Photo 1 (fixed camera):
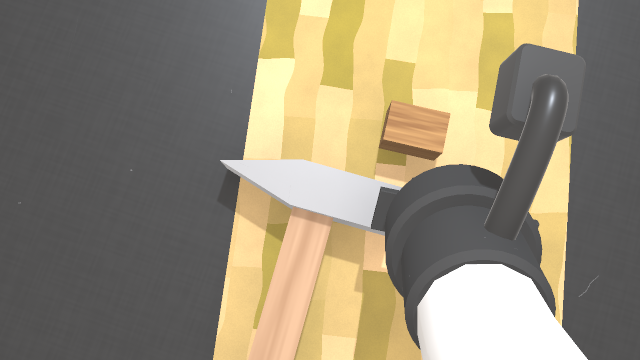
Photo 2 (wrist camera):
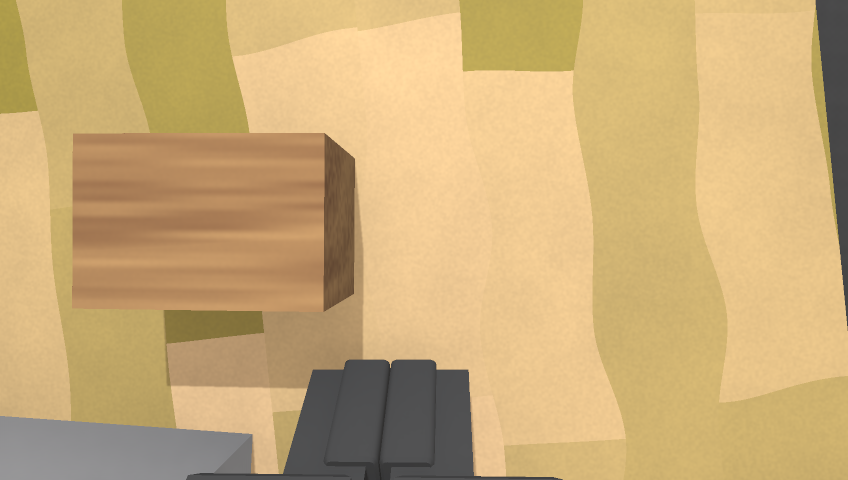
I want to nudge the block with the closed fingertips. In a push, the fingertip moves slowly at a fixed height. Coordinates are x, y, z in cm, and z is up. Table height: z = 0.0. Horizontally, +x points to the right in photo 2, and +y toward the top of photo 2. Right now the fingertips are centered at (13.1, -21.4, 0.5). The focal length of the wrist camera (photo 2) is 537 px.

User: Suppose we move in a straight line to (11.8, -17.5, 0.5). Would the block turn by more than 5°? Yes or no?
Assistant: Yes

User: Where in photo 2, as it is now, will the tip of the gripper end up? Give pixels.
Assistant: (322, 176)

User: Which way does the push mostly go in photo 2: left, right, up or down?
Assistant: up

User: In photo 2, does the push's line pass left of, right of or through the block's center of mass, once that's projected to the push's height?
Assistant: Right of it

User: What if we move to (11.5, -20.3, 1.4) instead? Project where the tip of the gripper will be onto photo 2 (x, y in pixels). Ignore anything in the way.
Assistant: (290, 340)

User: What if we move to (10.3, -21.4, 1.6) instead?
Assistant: (215, 413)

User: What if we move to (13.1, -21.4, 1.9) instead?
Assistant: (384, 423)
